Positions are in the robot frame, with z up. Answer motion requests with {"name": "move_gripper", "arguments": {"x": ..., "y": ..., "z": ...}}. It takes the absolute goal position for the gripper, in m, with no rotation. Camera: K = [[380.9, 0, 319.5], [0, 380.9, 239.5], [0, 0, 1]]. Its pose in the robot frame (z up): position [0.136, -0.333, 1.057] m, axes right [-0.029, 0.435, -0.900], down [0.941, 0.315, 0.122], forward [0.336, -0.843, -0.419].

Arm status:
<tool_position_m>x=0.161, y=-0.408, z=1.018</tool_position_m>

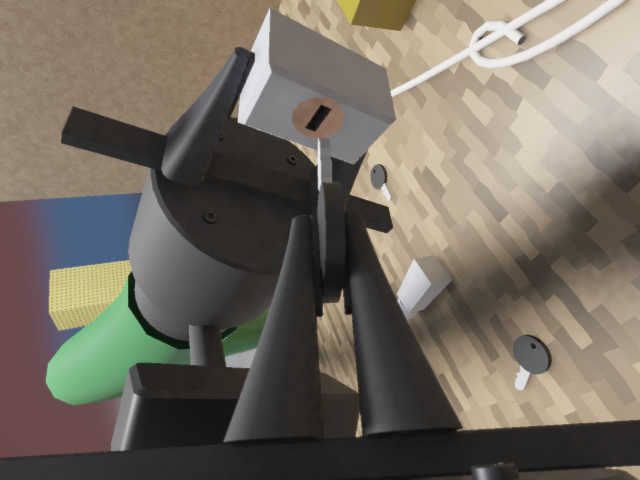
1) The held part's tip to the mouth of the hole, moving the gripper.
{"name": "move_gripper", "arguments": {"x": 0.155, "y": -0.417, "z": 1.016}}
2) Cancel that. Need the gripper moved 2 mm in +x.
{"name": "move_gripper", "arguments": {"x": 0.163, "y": -0.408, "z": 1.018}}
